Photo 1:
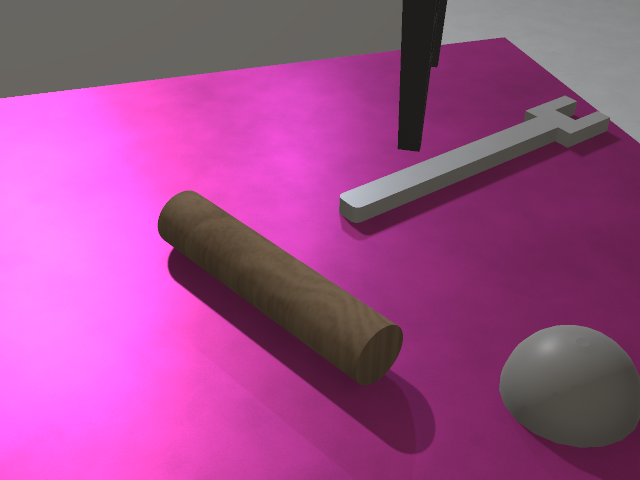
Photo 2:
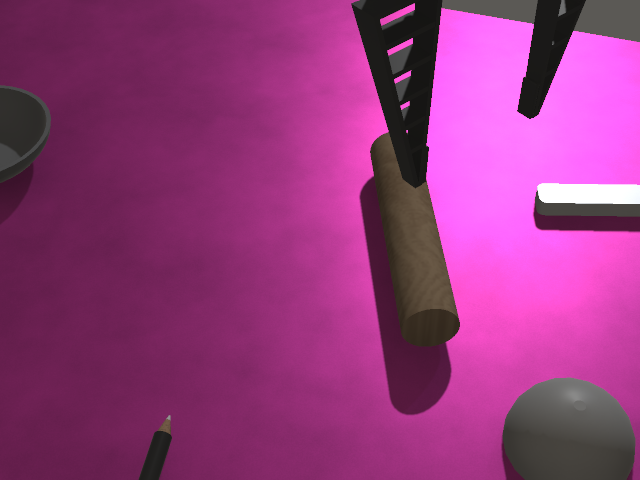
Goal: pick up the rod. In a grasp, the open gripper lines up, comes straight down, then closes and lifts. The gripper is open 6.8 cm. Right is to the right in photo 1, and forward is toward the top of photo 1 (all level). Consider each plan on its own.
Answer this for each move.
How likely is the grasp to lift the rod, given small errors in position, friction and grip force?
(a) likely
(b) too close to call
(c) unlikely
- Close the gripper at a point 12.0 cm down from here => c
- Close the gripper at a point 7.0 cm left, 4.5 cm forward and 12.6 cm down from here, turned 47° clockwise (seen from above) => b
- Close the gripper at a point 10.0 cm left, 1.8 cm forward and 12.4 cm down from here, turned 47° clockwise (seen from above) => c
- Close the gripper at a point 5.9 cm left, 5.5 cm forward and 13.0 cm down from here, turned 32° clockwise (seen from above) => a
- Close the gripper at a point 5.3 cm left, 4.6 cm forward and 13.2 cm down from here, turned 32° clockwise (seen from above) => a
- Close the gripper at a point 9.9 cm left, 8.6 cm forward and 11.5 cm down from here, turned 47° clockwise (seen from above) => c
